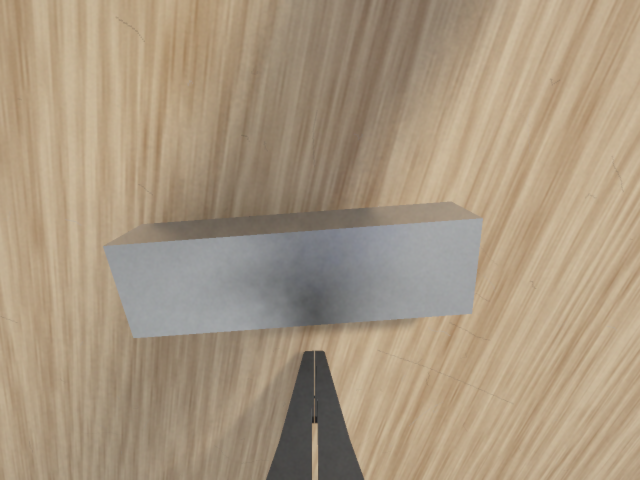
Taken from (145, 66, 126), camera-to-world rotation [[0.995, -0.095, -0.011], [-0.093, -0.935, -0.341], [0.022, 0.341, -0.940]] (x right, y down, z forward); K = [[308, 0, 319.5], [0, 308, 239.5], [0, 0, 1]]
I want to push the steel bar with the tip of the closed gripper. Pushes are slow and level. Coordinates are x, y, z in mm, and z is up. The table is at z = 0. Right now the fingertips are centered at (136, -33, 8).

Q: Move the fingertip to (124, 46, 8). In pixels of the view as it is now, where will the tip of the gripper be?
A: (263, 189)

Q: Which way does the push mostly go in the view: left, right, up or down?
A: up

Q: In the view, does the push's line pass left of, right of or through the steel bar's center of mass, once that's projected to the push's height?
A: Left of it

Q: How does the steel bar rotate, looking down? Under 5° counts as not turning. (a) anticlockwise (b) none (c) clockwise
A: c
